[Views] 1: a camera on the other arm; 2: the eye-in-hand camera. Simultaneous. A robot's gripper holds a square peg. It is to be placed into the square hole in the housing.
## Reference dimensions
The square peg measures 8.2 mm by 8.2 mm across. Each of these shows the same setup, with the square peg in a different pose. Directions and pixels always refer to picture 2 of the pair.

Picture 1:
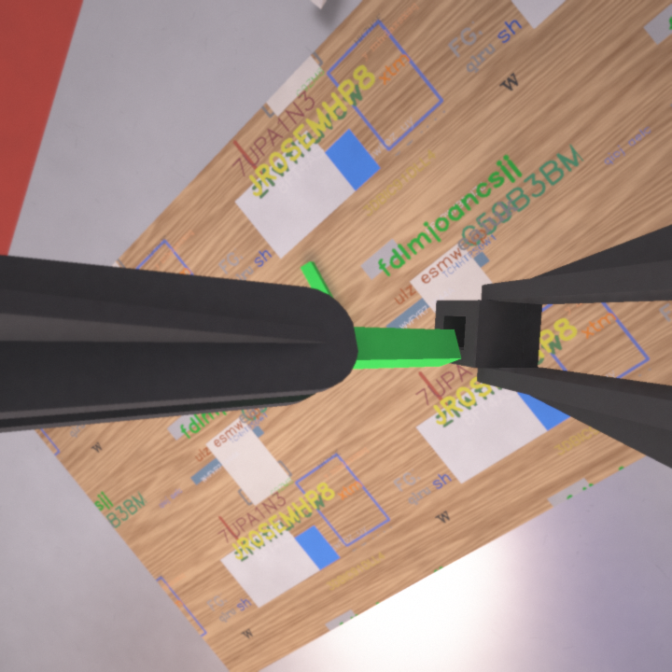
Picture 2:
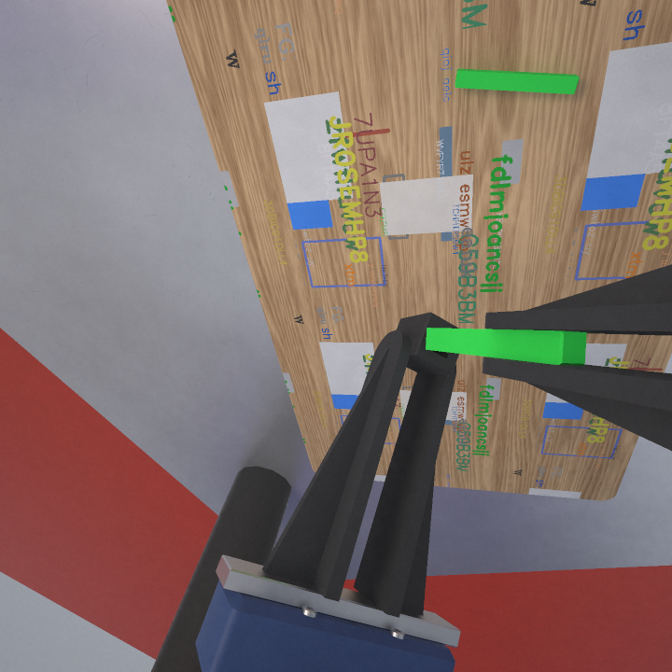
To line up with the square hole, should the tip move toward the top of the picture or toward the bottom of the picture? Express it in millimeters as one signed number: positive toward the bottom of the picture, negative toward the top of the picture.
1.8
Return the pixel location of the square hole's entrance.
[442, 343]
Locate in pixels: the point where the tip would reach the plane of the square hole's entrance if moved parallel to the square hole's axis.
[432, 339]
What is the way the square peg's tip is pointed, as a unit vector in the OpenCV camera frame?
[-0.31, -0.03, 0.95]

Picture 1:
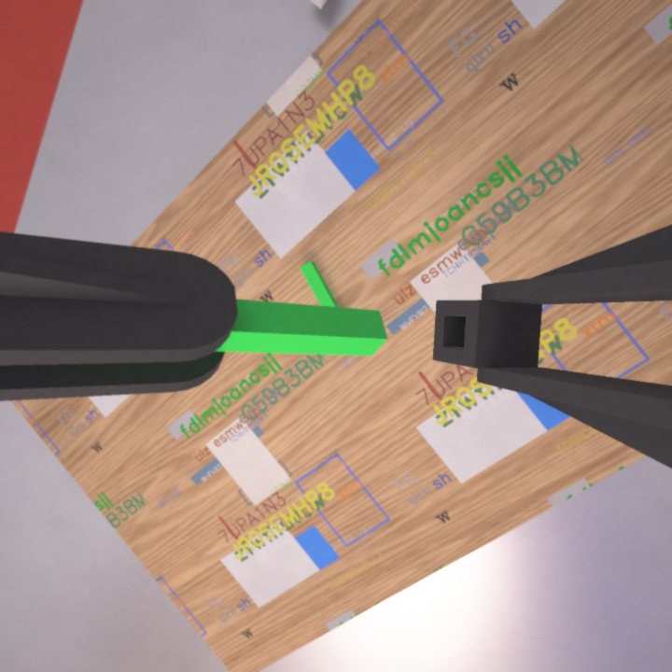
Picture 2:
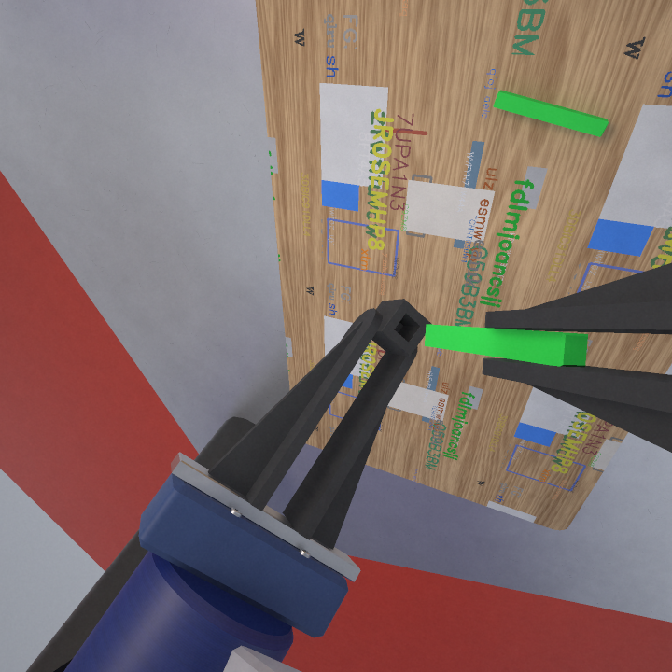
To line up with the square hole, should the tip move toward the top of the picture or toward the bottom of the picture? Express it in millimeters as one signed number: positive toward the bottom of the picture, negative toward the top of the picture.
-2.6
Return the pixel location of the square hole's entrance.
[407, 327]
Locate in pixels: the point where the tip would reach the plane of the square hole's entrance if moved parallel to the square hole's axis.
[401, 333]
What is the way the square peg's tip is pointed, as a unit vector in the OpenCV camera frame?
[-0.33, -0.06, 0.94]

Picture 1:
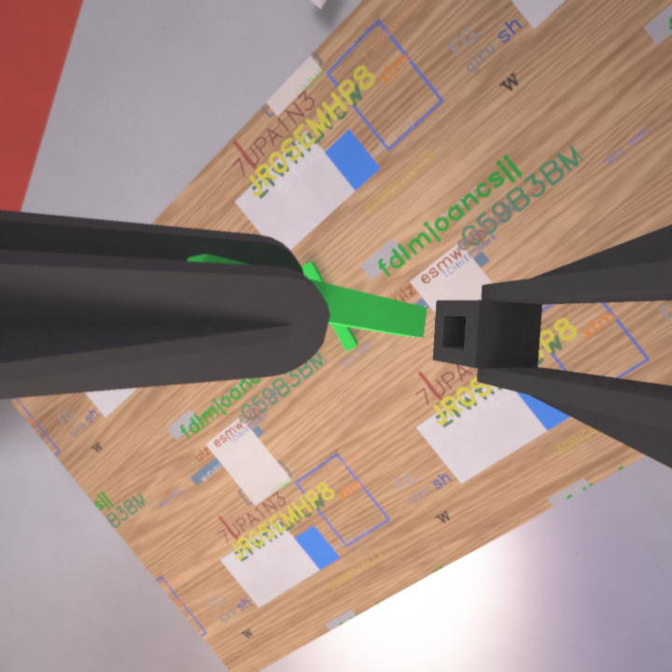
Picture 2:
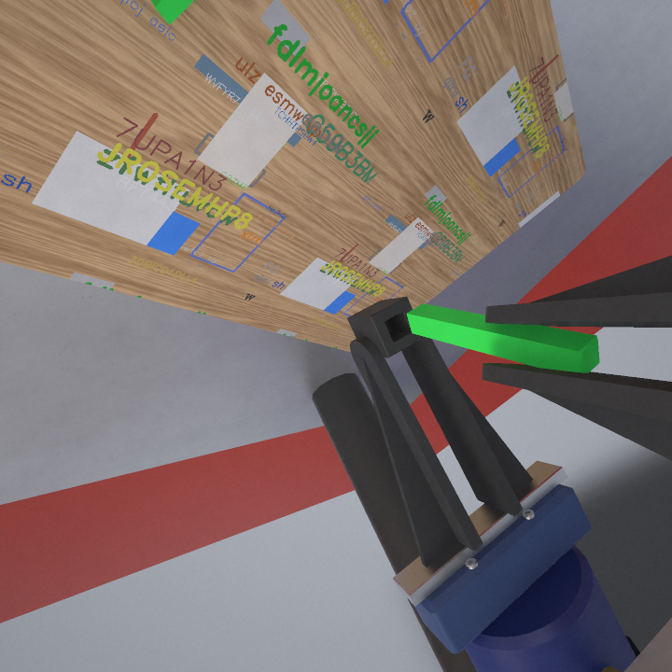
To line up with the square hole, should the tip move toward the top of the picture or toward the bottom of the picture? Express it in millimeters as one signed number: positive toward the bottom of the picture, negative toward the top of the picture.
3.1
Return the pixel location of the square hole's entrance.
[398, 326]
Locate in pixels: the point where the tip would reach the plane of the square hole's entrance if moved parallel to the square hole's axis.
[400, 319]
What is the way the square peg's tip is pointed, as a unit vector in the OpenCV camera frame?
[-0.53, -0.19, 0.82]

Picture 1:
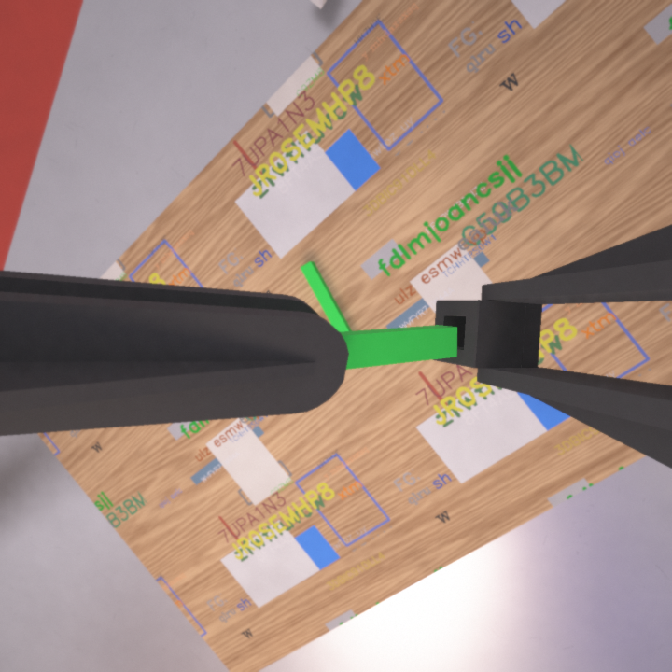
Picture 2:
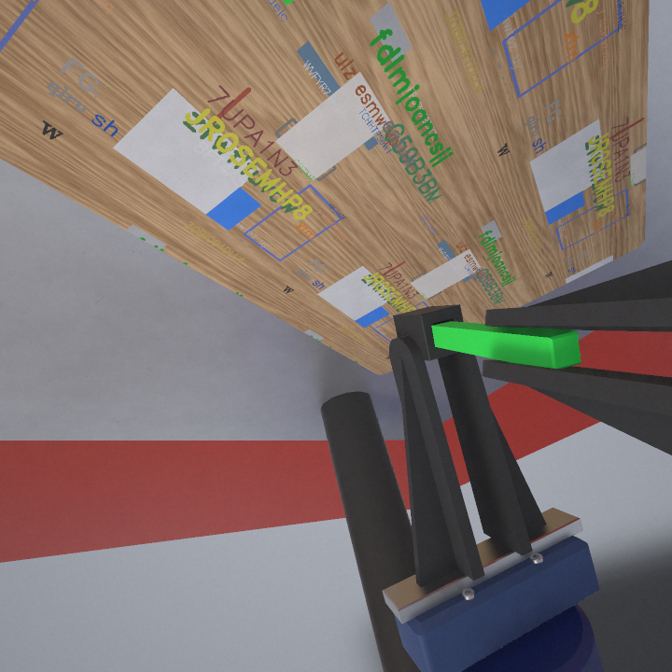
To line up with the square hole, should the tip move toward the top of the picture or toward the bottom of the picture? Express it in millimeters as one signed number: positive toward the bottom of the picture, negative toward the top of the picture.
-0.6
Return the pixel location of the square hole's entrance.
[445, 332]
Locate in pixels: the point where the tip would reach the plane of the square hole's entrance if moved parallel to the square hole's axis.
[440, 333]
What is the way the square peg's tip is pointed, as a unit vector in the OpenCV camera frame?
[-0.23, -0.07, 0.97]
